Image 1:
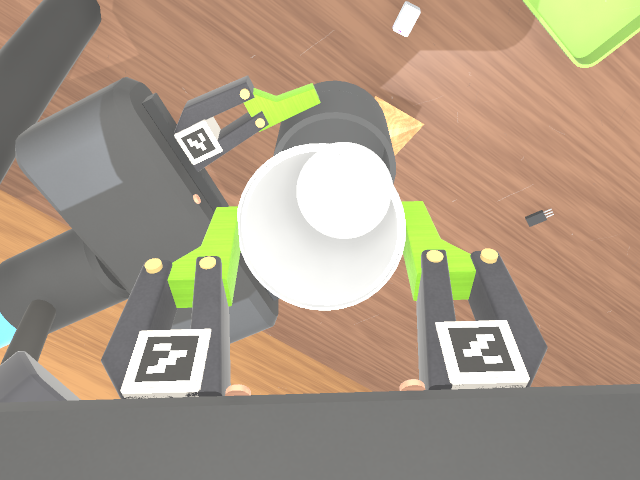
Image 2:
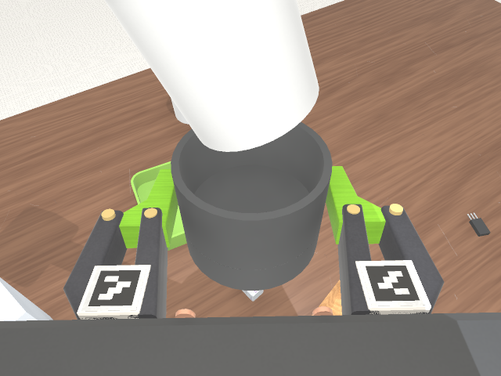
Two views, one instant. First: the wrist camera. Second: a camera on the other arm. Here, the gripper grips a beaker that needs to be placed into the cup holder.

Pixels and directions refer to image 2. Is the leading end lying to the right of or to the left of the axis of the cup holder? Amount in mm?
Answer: 1 mm right
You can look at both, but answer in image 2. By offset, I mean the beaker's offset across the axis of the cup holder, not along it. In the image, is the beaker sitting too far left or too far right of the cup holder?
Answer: Right
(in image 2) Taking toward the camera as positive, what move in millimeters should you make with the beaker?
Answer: 4 mm
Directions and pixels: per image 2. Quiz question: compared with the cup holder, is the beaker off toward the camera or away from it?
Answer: Away from it
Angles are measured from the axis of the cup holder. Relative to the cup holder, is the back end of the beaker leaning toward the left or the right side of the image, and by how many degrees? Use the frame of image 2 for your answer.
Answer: Toward the left side, 21 degrees
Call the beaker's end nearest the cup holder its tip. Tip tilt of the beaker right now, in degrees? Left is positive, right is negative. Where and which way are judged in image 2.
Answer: -21°
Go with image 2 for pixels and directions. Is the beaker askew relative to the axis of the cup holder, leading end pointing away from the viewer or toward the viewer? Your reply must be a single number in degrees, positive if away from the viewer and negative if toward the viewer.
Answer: -1
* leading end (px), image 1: (343, 192)
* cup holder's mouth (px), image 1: (333, 172)
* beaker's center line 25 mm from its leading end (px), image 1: (337, 202)
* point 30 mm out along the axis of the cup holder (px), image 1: (333, 203)
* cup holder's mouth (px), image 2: (251, 157)
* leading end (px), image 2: (255, 105)
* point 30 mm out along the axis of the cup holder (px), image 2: (250, 88)
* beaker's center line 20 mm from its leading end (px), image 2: (232, 55)
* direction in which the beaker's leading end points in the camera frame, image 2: [0.37, 0.65, 0.66]
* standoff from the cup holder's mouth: 21 mm
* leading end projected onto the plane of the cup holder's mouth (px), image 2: (255, 150)
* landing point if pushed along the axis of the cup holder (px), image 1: (342, 171)
